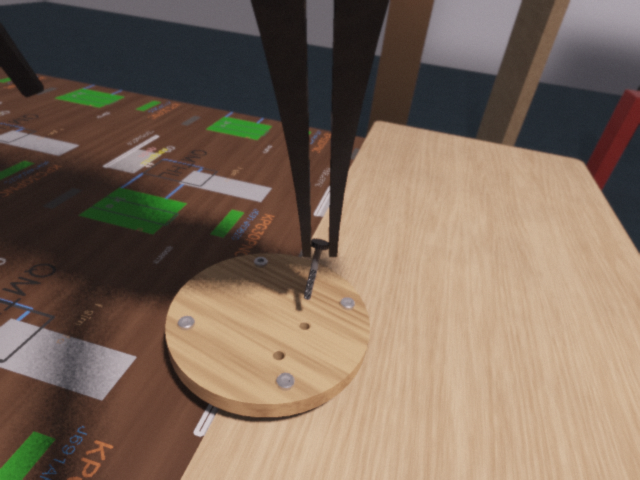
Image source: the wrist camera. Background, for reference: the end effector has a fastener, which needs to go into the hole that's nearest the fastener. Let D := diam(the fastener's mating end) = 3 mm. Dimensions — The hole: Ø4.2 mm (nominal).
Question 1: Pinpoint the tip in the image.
(306, 298)
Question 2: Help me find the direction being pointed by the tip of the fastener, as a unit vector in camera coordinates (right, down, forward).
[-0.22, 0.93, 0.31]
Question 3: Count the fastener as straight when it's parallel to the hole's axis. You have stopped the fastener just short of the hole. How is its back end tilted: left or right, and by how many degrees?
Right, 6°
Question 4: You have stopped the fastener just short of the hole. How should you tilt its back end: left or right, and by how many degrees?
Left, 6°
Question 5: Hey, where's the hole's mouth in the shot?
(304, 325)
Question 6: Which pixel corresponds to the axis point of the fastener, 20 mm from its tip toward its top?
(317, 252)
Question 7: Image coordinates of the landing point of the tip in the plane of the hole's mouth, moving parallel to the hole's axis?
(304, 317)
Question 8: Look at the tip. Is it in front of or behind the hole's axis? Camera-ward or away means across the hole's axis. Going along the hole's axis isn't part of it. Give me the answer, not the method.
Behind
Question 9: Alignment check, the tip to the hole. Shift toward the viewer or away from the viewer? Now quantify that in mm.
Toward, 4.5 mm
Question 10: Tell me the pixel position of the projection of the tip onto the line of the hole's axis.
(306, 306)
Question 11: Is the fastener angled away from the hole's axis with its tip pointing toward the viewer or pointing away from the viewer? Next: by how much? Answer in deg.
Toward, 17 deg
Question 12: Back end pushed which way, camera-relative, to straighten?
Toward the camera.
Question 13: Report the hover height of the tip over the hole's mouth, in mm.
10.6 mm
